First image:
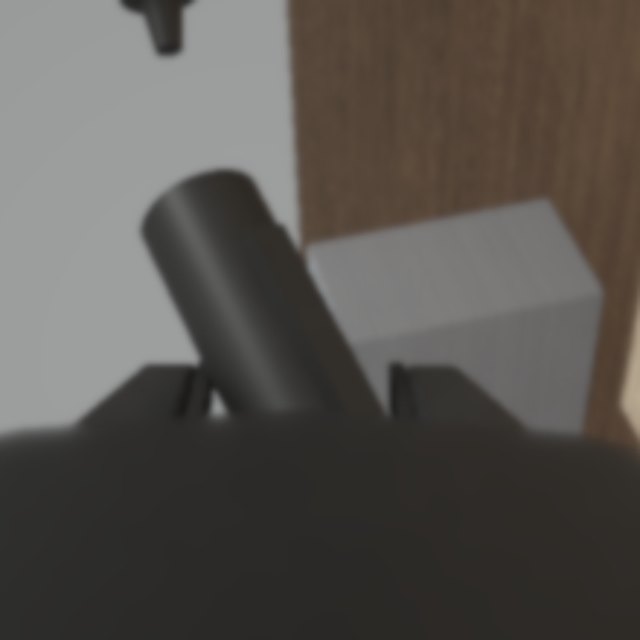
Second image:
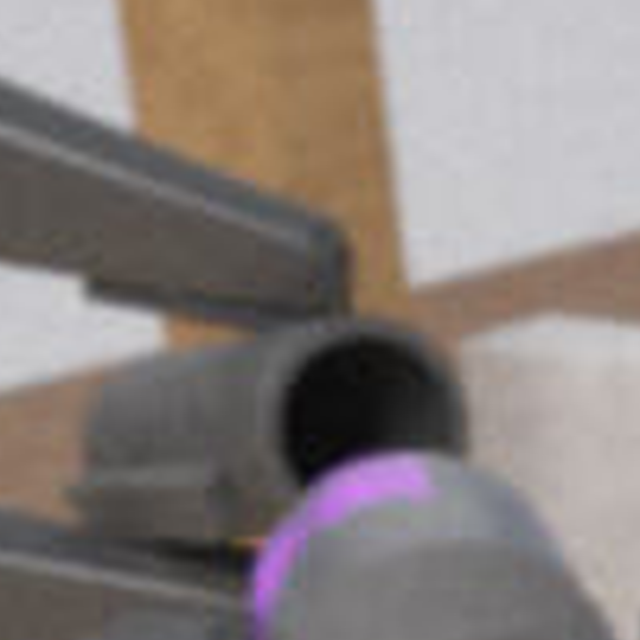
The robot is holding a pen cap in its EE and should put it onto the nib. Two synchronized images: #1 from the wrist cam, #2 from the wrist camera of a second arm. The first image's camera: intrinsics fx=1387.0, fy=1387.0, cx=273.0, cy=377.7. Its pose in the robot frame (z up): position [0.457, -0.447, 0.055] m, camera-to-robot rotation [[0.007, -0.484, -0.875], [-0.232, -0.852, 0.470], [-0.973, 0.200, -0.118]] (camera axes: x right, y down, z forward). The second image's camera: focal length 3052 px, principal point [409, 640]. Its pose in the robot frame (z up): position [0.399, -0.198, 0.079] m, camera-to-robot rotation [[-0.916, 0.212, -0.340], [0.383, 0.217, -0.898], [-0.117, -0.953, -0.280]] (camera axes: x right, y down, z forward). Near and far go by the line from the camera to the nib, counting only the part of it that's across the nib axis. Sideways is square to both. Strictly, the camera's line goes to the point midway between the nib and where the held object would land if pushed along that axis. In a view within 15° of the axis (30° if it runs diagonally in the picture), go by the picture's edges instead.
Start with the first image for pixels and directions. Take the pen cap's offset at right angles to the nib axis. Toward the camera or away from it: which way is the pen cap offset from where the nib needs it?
Away
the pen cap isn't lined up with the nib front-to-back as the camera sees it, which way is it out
back, away from the camera
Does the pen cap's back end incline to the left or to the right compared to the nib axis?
Right
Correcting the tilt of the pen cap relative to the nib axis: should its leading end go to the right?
Yes
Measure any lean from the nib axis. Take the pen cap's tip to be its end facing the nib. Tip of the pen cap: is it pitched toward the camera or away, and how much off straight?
Away, 13°
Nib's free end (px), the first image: [169, 50]
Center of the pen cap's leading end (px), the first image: [198, 209]
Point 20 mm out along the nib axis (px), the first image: [198, 227]
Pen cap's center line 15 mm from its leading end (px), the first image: [256, 323]
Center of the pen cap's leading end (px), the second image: [366, 428]
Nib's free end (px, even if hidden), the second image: [370, 509]
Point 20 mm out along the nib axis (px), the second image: [333, 414]
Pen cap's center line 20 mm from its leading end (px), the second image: [270, 436]
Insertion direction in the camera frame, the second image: [0.12, 0.32, -0.94]
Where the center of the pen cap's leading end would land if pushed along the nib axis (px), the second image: [403, 512]
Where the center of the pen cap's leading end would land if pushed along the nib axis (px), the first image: [173, 57]
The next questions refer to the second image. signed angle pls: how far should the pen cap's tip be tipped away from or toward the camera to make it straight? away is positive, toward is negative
+10°
